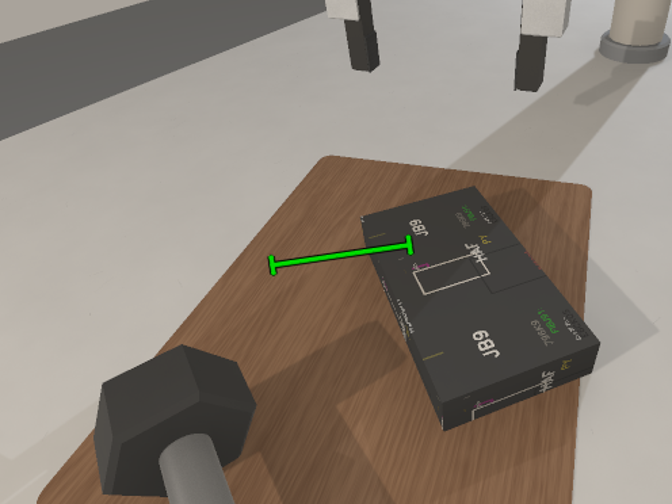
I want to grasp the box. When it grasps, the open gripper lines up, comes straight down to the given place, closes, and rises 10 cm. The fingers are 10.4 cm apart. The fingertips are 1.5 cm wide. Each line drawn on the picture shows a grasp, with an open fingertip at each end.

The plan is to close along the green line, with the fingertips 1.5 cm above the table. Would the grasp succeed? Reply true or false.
false
